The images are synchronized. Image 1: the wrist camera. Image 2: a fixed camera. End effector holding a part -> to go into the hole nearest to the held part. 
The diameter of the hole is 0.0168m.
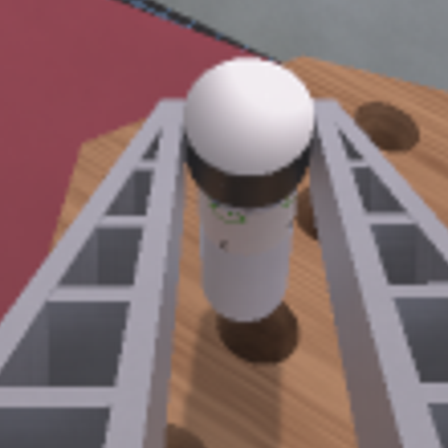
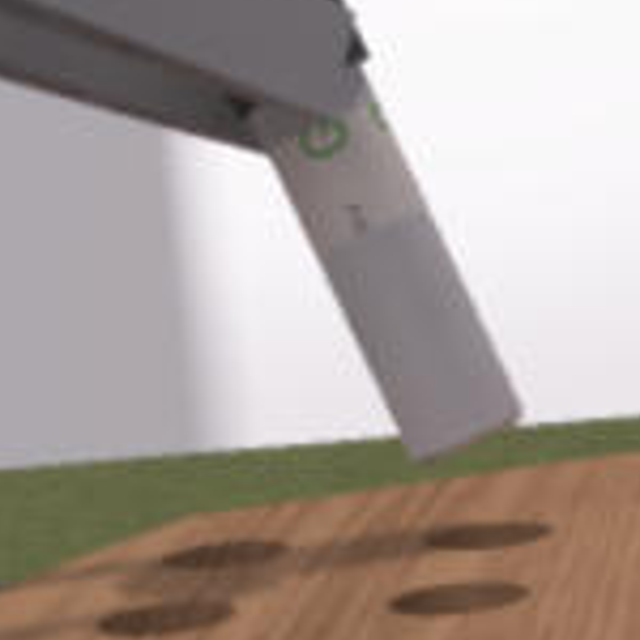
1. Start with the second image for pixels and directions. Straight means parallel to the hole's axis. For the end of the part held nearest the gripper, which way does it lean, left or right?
left
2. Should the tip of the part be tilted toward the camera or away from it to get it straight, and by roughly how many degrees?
Away from the camera, 6°
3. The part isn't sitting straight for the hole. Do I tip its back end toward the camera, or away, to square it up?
Toward
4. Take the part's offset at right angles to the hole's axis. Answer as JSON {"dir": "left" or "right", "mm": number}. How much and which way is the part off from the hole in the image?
{"dir": "left", "mm": 1.2}
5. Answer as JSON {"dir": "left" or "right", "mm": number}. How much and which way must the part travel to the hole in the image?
{"dir": "right", "mm": 1.2}
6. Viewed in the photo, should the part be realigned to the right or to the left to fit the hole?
Right
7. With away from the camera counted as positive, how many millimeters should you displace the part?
-5.3 mm
